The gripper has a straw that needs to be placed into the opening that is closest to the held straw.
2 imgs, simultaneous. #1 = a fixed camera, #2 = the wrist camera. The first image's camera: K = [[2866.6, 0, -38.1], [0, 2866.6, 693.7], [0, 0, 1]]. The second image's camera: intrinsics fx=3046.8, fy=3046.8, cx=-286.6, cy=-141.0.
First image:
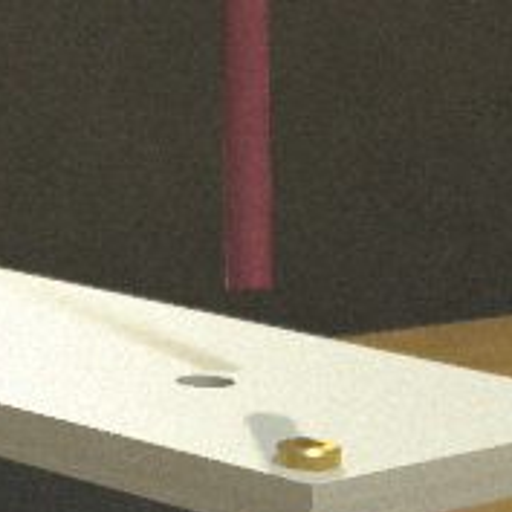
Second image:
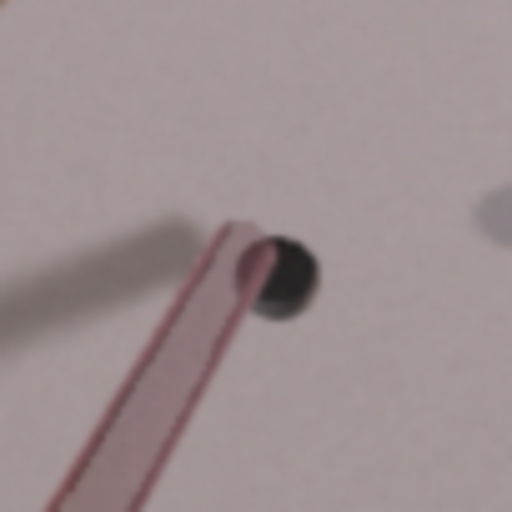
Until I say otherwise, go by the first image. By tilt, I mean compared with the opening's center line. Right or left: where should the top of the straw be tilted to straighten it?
right
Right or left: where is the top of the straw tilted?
left
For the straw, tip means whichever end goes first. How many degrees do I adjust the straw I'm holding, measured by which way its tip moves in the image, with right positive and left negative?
-4°
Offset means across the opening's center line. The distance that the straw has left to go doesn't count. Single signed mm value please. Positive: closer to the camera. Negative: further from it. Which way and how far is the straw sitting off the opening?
-2.9
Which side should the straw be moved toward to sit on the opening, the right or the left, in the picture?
left
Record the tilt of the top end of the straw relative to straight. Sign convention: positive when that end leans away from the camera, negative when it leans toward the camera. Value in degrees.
10°
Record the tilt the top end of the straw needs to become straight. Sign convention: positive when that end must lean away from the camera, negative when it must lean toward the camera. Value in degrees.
-10°
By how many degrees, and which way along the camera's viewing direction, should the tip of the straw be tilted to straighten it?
10° away from the camera
